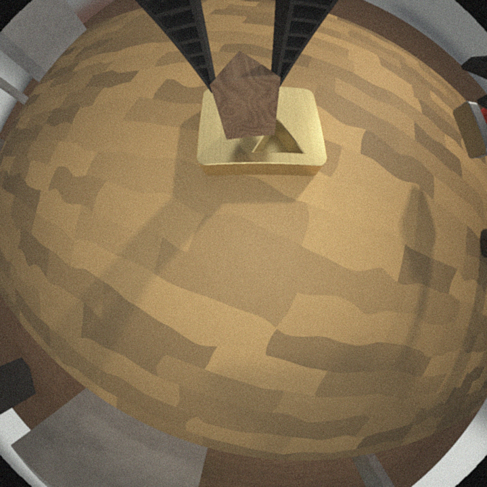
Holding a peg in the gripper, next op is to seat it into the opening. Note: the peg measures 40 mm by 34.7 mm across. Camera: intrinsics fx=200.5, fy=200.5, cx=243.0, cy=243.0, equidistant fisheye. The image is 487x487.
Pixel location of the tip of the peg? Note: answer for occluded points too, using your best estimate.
[249, 127]
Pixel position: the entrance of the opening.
[278, 139]
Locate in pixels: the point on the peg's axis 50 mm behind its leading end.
[245, 85]
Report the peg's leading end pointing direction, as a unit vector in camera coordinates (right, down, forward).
[0.07, 0.05, 1.00]
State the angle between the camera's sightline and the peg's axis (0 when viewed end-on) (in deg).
36°
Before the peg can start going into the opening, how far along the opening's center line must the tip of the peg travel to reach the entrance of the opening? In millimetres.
15.0 mm
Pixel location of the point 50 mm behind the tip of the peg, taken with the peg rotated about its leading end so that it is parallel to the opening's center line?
[248, 85]
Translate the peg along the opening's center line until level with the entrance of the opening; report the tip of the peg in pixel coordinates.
[249, 136]
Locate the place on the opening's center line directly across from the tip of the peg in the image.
[280, 130]
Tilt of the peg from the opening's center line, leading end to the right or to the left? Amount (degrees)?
Right, 3°
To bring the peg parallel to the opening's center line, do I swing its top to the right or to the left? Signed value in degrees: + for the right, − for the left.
3
